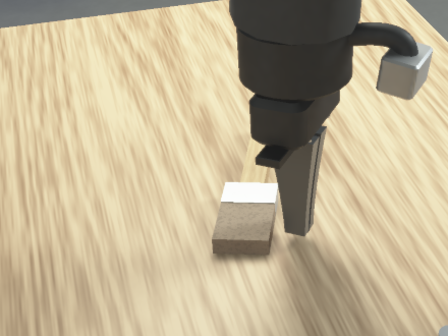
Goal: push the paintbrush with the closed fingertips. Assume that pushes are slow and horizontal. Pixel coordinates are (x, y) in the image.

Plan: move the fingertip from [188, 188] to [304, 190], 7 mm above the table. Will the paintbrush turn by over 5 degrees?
Yes.
